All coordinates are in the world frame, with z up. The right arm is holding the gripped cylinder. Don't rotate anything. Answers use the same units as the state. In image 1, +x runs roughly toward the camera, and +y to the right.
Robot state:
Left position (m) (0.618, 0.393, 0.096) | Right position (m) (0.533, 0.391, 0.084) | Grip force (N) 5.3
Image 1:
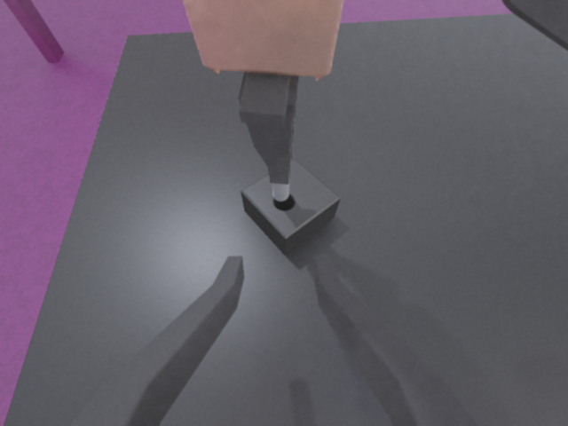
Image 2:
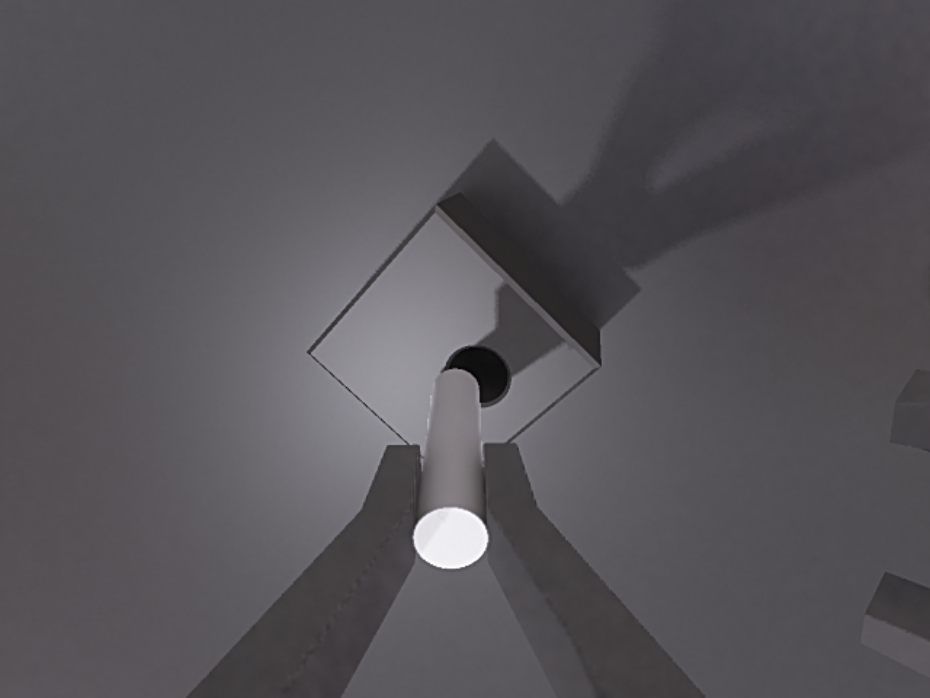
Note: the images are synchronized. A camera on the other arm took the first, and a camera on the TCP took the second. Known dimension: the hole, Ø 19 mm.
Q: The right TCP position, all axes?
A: (0.533, 0.391, 0.084)
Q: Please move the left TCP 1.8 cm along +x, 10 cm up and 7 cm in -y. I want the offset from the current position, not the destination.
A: (0.018, -0.070, 0.100)
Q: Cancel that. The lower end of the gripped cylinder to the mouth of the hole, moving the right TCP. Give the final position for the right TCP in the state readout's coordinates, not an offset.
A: (0.540, 0.394, 0.081)
